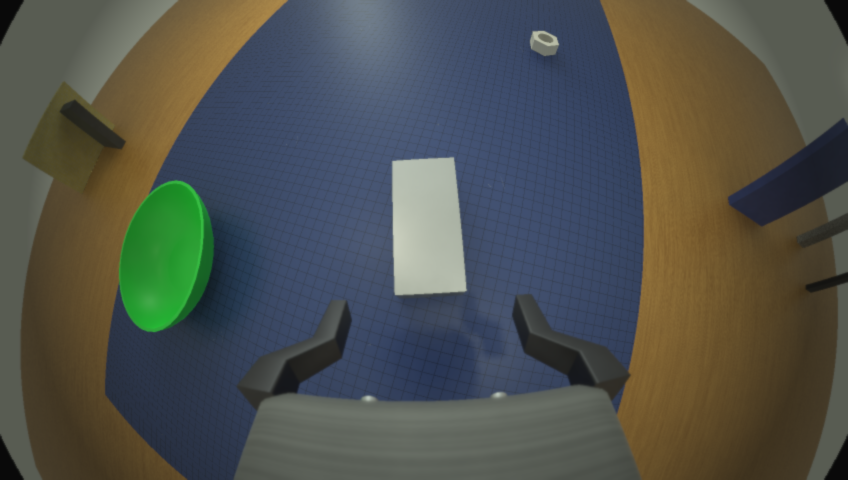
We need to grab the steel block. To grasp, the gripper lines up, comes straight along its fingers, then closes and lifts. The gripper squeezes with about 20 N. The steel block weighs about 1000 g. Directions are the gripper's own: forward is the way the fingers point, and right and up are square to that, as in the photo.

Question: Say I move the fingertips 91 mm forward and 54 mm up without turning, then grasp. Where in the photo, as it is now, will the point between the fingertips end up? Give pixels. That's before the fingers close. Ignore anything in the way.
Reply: (426, 148)

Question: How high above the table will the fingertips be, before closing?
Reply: 59 mm

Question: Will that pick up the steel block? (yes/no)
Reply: no
